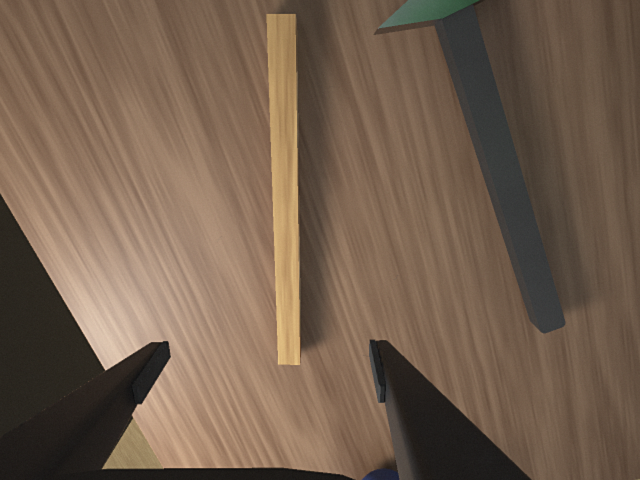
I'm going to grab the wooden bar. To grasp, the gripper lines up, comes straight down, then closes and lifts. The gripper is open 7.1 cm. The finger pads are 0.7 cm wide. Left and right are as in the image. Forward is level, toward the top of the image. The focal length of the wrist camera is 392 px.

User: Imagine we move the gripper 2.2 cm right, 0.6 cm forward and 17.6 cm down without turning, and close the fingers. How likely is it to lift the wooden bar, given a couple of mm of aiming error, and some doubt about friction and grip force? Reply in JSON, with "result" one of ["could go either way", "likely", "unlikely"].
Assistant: {"result": "unlikely"}

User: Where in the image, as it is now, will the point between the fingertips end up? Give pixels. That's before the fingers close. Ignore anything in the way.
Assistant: (325, 211)

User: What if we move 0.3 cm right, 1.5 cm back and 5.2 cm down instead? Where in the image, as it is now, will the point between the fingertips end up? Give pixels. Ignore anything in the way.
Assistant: (290, 313)

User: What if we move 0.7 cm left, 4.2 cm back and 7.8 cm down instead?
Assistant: (277, 332)

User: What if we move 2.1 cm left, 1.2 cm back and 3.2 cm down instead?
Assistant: (232, 328)

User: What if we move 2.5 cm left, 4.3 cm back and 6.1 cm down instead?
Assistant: (241, 352)
